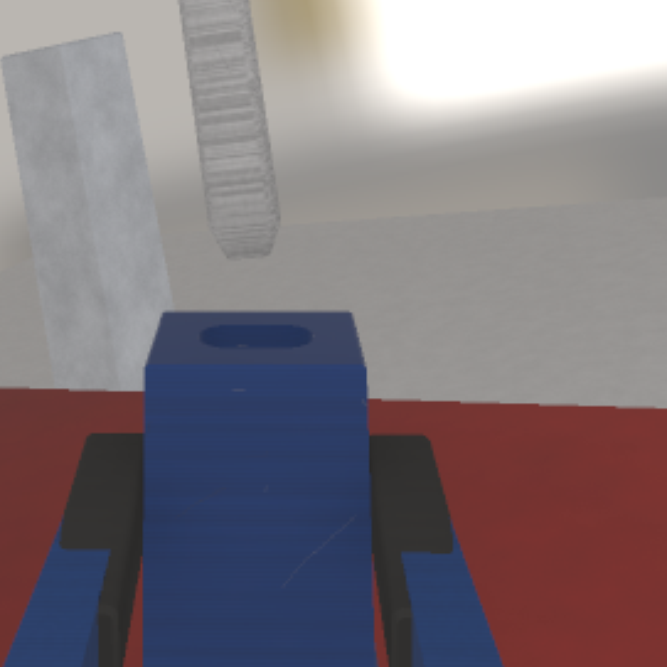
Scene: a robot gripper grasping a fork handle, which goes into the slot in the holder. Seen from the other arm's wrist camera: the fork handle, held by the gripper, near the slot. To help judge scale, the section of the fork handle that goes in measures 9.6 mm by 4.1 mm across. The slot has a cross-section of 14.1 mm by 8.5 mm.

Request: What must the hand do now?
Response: Swing the fork handle's rear end 8° right and 2° closer to the camera, pivoting on its leading end. Twist it 12° counterclockwise, as seen from its rear end. Move the fork handle 7 mm closer to the camera. Then push it straight in.
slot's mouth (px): (256, 336)
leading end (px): (249, 256)
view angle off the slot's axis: 72°
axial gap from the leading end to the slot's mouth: 7 mm
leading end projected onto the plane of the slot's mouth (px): (250, 316)
